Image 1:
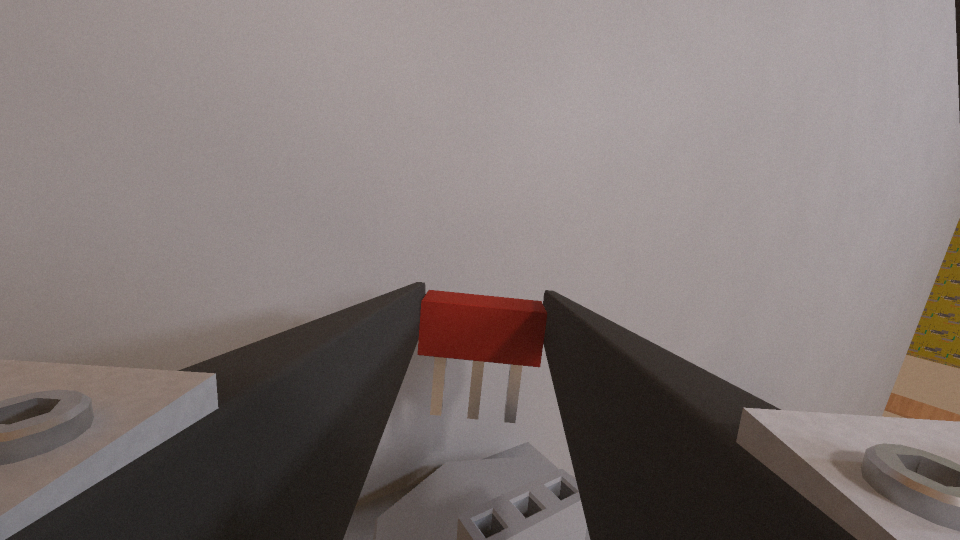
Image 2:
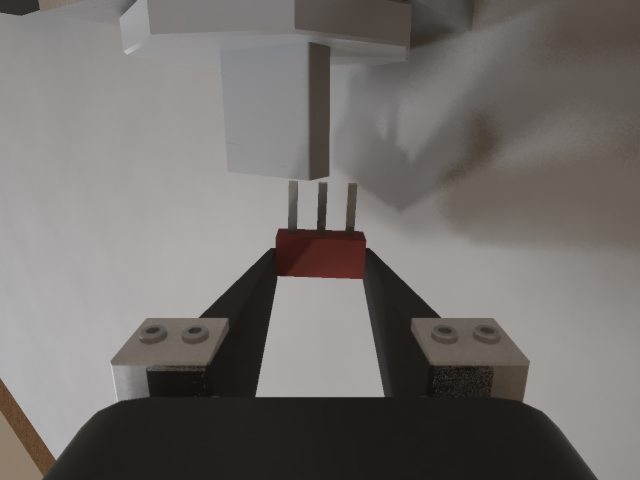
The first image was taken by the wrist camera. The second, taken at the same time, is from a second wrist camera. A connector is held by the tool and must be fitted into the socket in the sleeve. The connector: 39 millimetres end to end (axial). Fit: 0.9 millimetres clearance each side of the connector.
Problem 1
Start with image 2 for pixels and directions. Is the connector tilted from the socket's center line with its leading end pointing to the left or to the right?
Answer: Right
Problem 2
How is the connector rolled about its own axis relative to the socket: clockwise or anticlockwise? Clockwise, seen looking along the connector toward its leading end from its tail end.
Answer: Clockwise
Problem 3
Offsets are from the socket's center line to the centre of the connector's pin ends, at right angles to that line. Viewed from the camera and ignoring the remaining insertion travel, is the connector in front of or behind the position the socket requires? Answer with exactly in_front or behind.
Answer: behind
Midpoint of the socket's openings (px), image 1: (527, 504)
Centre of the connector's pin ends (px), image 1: (472, 415)
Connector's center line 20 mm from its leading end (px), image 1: (478, 358)
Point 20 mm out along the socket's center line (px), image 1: (534, 435)
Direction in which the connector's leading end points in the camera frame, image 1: [-0.10, 0.98, 0.18]
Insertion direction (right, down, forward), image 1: [-0.06, 0.98, 0.19]
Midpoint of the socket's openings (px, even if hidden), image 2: (276, 173)
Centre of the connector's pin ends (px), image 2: (323, 182)
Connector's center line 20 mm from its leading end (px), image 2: (321, 229)
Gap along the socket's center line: 7.4 mm
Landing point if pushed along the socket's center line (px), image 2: (323, 164)
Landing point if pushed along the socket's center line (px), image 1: (471, 436)
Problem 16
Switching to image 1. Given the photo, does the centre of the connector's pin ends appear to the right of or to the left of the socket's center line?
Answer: Left
